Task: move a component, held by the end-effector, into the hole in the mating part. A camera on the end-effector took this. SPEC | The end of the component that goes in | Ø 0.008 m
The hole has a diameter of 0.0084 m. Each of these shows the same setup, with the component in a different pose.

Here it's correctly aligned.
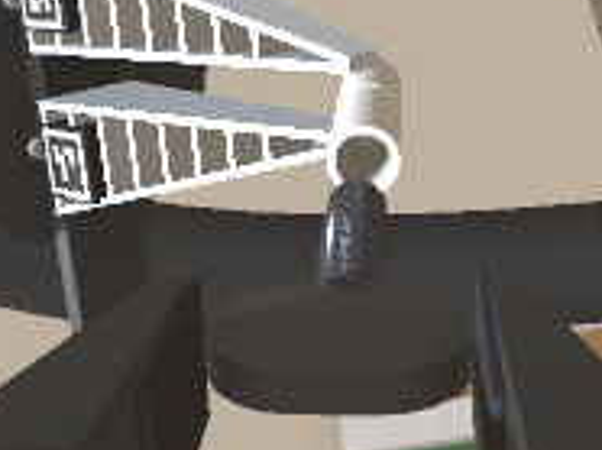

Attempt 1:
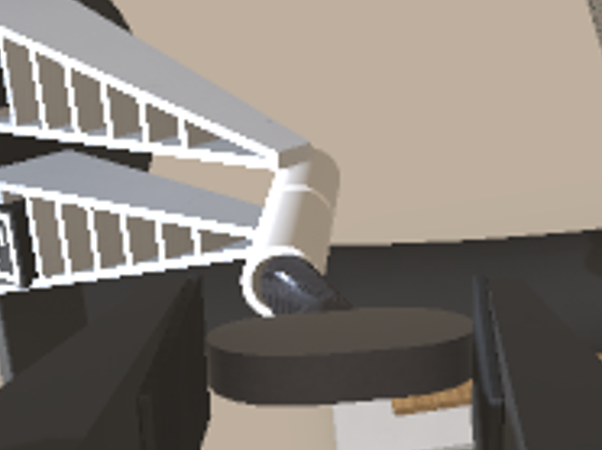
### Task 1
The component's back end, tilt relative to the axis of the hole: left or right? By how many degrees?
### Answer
Right, 10°
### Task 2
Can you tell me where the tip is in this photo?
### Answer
(288, 282)
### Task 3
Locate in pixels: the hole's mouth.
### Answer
(281, 283)
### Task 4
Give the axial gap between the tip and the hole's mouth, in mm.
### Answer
2.0 mm

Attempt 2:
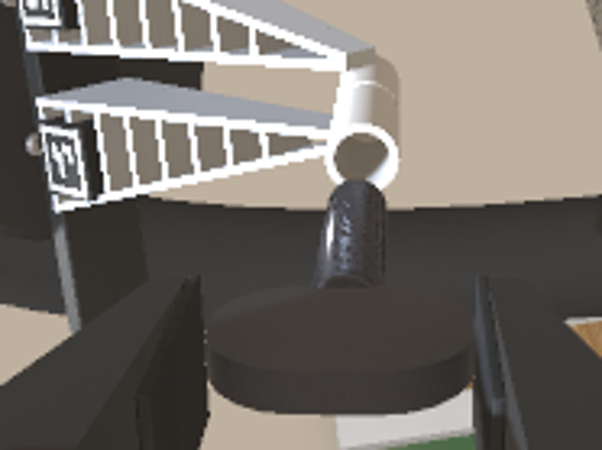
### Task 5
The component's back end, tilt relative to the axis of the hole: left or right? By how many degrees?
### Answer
0°
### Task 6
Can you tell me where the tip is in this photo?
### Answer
(357, 206)
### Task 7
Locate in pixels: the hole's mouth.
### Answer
(362, 159)
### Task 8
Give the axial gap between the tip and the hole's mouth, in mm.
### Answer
19.6 mm

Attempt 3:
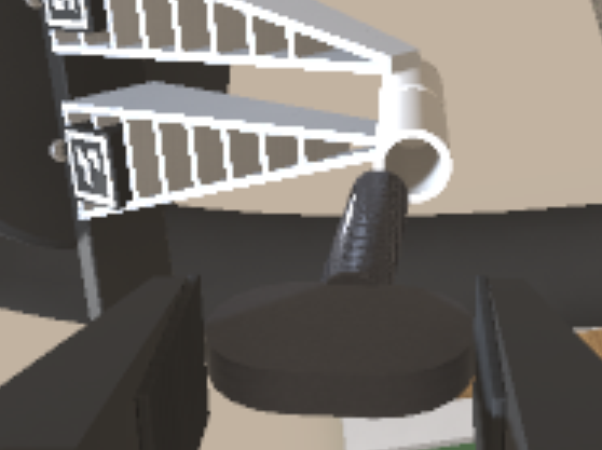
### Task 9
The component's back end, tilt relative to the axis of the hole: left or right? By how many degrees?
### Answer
Left, 4°
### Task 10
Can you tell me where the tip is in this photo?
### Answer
(380, 196)
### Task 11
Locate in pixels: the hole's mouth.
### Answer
(412, 166)
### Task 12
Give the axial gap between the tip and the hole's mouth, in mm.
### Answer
12.1 mm

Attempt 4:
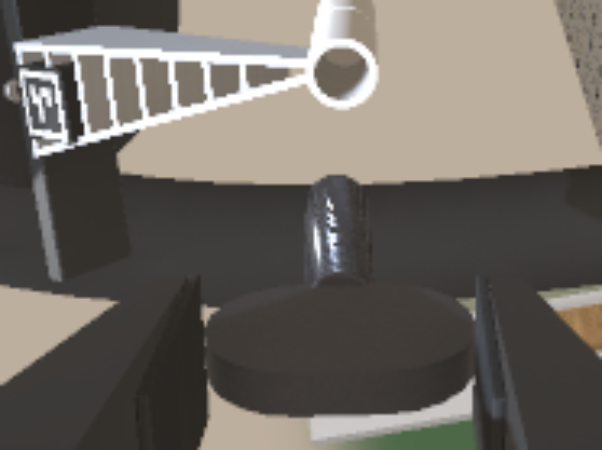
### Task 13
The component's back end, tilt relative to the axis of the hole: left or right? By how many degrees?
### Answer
Right, 2°
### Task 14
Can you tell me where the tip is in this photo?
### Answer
(337, 201)
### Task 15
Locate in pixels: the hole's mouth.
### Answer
(341, 73)
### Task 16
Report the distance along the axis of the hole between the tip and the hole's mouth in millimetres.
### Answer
Hard to tell when looking along the axis: roughly 24 to 43 mm. A side view would help.
